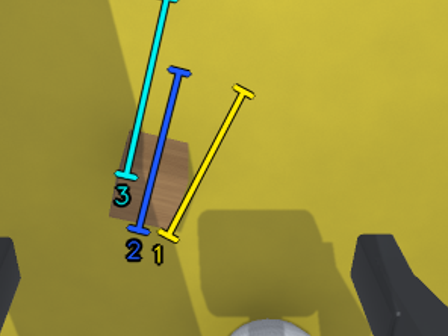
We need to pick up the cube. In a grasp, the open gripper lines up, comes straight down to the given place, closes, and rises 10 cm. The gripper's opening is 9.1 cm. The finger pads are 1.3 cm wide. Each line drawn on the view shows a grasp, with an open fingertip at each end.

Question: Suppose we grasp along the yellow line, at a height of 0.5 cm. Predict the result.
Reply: A finger catches its edge, and pushes it aside.
